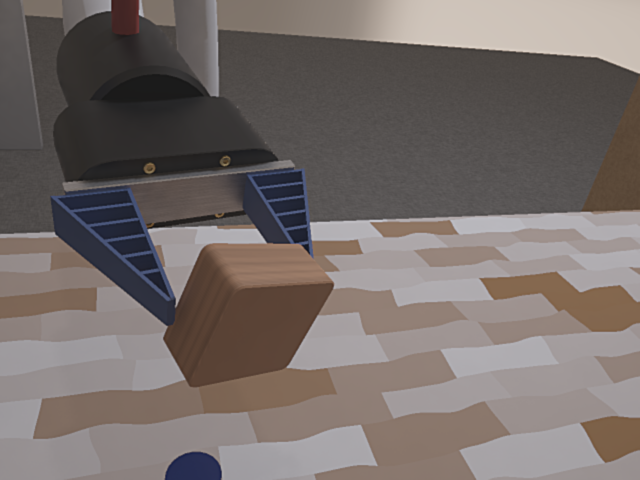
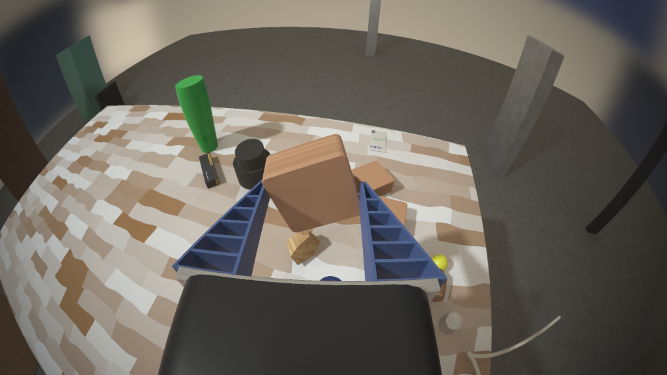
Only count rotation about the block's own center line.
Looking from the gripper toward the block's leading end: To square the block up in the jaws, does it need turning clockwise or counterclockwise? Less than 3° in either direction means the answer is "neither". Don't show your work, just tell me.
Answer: Clockwise
